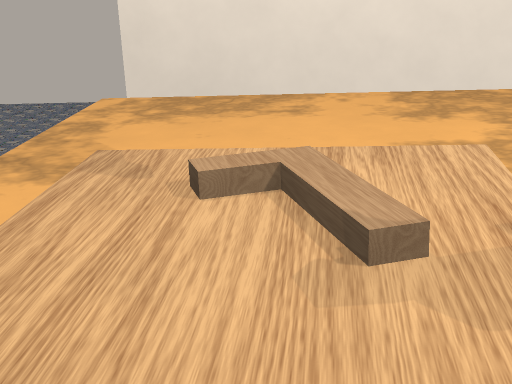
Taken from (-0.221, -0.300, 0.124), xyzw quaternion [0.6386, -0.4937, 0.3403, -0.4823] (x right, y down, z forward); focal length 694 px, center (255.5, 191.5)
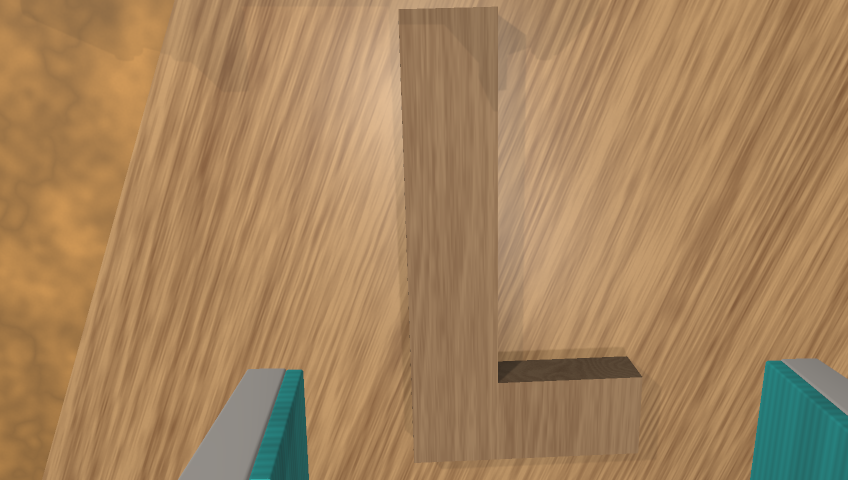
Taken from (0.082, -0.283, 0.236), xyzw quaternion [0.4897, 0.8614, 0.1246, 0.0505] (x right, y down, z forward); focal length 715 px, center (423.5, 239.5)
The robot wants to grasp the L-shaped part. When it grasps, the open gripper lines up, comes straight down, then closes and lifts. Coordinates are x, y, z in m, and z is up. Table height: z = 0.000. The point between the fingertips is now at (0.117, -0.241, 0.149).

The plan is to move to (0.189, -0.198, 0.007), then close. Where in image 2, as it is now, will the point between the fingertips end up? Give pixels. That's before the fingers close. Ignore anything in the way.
(450, 435)

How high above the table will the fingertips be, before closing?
0.007 m

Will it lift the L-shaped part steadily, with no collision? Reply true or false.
false

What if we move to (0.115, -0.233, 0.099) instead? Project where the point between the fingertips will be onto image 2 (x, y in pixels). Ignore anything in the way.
(528, 319)

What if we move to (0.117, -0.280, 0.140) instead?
(296, 278)
